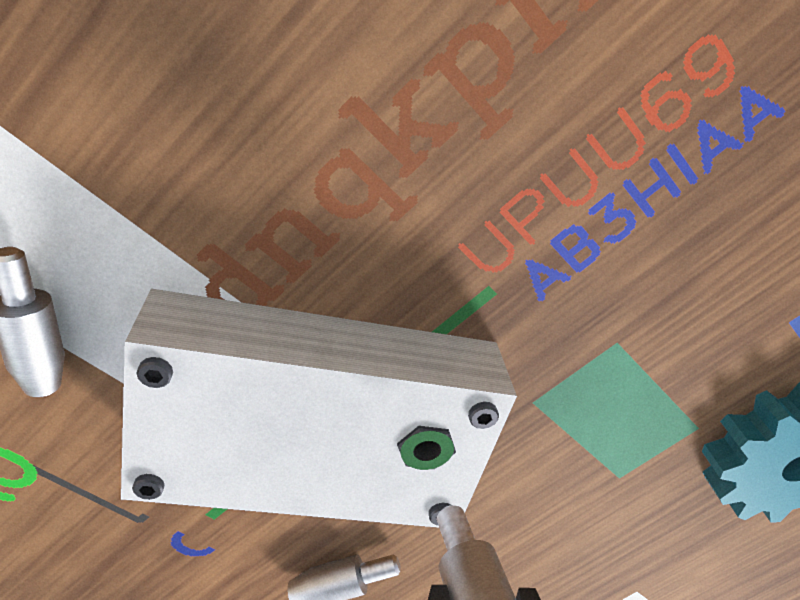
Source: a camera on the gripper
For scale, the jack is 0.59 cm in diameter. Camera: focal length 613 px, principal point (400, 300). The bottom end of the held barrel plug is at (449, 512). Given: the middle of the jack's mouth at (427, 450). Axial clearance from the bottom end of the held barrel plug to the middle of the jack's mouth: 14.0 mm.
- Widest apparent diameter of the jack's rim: 28 px
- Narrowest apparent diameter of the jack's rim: 20 px
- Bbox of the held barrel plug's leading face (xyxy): [439, 505, 458, 519]
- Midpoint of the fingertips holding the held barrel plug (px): (481, 594)
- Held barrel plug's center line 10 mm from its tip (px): (465, 556)
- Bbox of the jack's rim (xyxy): [413, 440, 441, 460]
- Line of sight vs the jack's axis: 46.6°
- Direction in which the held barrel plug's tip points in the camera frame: [-0.22, -0.48, 0.85]
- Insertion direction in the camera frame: [-0.09, -0.53, 0.84]
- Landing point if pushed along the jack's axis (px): (438, 458)
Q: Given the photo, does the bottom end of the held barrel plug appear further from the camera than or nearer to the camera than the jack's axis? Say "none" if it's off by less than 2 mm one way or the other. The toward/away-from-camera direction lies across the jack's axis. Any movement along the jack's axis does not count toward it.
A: Further
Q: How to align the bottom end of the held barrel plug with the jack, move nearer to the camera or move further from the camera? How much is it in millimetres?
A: 3 mm nearer
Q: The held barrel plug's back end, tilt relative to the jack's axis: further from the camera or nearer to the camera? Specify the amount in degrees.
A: 1.2° nearer
